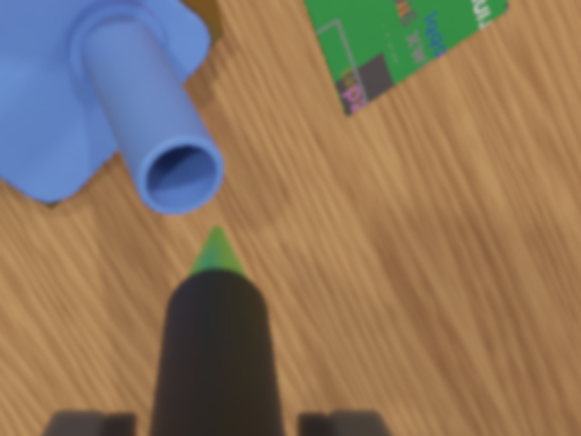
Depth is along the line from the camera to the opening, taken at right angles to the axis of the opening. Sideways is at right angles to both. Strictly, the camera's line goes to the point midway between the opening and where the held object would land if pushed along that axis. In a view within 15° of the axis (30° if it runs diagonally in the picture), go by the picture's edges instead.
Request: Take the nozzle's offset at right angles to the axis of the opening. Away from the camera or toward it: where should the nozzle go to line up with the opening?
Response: Toward it
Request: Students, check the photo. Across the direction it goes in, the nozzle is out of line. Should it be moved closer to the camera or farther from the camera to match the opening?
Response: Closer
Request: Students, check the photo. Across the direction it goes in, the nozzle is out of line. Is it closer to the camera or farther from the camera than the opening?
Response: Farther
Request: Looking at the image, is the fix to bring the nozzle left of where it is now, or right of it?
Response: The fix is to bring it left.
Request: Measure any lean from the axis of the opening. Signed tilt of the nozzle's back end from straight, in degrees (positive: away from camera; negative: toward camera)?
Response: -28°
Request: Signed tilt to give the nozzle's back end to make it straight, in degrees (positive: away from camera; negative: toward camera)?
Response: +28°
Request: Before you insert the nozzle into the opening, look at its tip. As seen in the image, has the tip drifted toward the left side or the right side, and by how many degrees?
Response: The right side, 6 degrees
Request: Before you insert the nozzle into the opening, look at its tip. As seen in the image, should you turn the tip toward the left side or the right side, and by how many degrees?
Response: The left side, 6 degrees
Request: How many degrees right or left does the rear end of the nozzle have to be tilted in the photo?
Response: 6° right.
